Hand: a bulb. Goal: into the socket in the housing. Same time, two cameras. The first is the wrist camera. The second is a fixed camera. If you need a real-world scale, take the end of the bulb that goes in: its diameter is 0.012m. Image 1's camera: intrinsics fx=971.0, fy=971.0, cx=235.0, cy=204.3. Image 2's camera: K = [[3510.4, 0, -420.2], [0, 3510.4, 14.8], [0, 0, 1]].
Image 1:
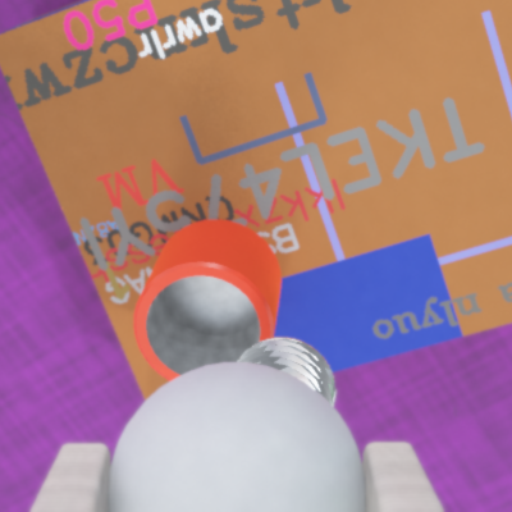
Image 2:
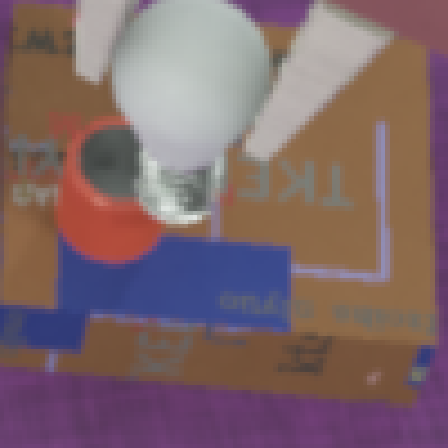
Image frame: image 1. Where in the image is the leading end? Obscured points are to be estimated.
(284,385)

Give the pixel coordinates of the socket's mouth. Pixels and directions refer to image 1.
(202,329)

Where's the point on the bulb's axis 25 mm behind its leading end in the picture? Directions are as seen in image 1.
(238,488)

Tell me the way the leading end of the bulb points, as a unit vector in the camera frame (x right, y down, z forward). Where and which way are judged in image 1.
[0.21, -0.18, 0.96]

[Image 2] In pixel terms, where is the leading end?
(176,194)

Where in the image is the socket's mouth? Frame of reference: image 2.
(122,162)

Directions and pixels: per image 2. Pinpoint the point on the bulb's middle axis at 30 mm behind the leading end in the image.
(193,52)

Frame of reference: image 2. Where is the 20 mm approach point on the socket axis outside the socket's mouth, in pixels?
(139,86)

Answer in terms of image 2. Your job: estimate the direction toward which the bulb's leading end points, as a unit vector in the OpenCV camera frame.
[0.04, 0.70, 0.71]

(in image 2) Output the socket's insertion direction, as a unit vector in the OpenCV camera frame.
[0.00, 0.58, 0.82]

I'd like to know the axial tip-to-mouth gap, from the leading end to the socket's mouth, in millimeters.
4.1 mm

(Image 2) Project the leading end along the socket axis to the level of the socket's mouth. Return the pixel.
(172,209)

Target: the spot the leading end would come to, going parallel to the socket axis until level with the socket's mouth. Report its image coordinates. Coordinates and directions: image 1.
(286,367)

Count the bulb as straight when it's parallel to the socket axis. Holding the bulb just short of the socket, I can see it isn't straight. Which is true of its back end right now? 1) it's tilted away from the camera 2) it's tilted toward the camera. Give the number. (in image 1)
2

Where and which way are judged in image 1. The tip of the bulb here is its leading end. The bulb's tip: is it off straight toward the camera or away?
Away, by 6°.

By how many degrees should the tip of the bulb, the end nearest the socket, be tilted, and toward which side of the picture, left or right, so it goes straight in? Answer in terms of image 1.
8° to the left

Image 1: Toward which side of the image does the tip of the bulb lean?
Right

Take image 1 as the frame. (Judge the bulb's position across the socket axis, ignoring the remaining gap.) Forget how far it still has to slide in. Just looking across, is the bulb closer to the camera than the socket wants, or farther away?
farther away

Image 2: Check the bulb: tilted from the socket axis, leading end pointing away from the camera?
No

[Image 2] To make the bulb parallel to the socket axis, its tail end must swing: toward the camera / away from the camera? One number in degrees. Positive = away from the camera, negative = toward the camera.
-9

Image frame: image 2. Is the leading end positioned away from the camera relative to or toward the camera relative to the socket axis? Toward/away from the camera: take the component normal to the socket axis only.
Toward

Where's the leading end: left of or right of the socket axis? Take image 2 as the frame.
Right
